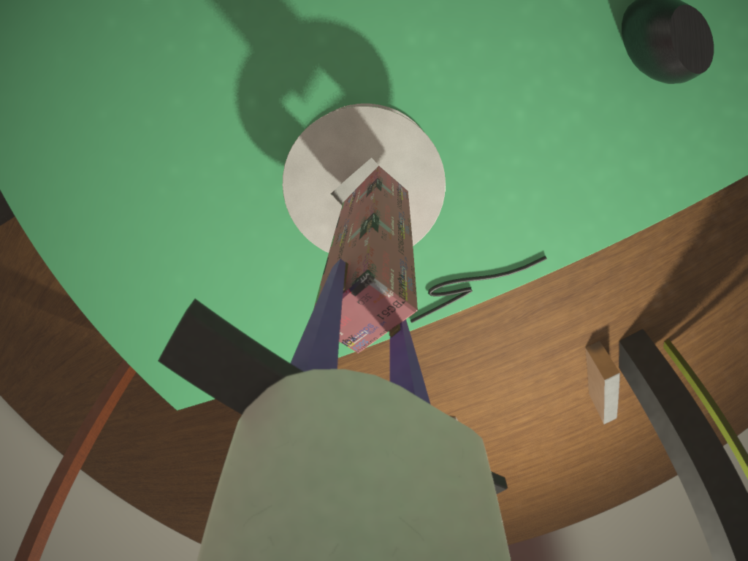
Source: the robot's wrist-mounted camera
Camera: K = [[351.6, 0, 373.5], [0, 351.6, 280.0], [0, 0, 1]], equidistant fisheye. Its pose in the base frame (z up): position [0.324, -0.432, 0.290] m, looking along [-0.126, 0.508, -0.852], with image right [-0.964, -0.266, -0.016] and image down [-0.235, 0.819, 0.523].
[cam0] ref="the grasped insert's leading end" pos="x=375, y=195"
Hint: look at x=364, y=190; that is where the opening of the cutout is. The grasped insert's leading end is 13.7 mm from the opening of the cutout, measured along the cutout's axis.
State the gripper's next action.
Tilt the grasped insert's tail end 6 degrees towards the camera, pivoting on its tip. Twist it 6 degrees clockwise, as seen from its tail end. Move the grasped insert 8.8 mm left. Then push it straight in.
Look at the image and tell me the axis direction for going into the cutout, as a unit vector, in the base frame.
[0.00, 0.00, -1.00]
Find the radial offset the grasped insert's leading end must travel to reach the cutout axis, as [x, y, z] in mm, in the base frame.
[8.5, 2.5, 0.0]
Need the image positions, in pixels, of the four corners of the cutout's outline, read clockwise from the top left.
x=330, y=193, x=371, y=157, x=399, y=188, x=358, y=222
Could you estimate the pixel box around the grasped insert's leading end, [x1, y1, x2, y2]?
[345, 167, 405, 222]
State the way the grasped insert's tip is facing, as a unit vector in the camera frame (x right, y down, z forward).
[0.05, -0.61, 0.79]
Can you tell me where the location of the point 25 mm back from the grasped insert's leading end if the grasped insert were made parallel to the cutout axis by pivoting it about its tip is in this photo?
x=374, y=206
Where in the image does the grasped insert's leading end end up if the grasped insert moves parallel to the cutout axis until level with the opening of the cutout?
x=375, y=190
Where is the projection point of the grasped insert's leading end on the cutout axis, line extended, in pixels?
x=363, y=196
